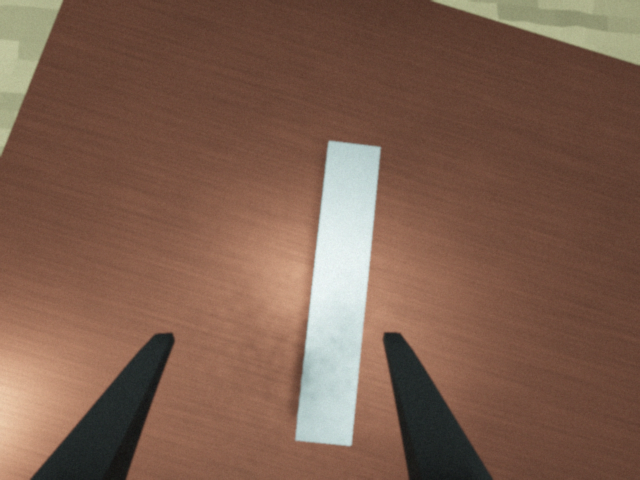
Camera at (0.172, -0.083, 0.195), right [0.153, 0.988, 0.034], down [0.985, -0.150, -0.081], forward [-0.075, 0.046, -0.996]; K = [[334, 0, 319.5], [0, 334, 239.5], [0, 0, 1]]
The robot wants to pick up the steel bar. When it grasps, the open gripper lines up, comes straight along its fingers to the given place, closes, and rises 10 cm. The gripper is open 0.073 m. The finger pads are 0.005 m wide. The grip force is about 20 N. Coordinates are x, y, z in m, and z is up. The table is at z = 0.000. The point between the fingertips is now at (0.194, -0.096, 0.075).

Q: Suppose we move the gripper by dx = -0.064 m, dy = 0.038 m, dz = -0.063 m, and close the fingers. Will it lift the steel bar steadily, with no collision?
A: No.

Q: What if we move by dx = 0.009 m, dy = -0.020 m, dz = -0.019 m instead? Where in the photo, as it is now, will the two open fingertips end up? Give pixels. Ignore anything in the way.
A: (145, 358) and (328, 357)

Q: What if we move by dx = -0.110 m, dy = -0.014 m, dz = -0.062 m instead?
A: (170, 117) and (302, 119)

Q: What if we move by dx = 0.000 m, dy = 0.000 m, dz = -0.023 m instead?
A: (196, 324) and (371, 324)
